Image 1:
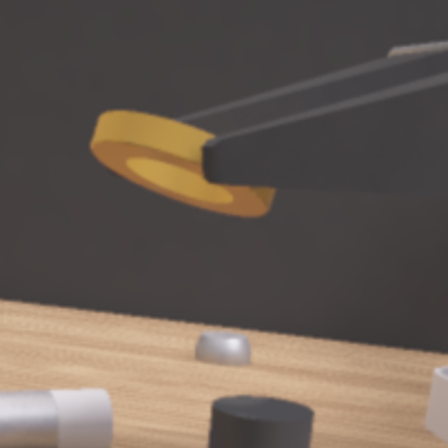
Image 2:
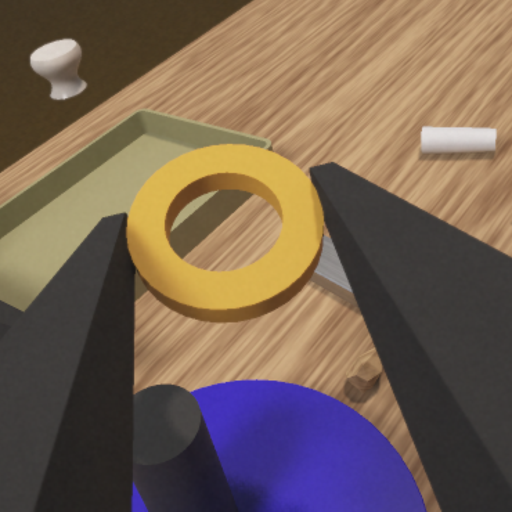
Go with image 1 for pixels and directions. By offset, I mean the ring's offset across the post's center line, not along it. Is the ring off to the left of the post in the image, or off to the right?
It's off to the left.
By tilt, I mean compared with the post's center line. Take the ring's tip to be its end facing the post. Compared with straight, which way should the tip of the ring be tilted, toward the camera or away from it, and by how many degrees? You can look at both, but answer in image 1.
Away from the camera, 13°
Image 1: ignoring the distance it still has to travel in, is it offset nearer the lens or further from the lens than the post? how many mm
further from the lens, 19.9 mm
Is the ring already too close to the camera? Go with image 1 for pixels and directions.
No
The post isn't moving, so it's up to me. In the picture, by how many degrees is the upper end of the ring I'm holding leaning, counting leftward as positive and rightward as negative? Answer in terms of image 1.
-13°
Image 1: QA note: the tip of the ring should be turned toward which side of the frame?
Right
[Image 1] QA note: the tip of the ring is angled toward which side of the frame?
Left
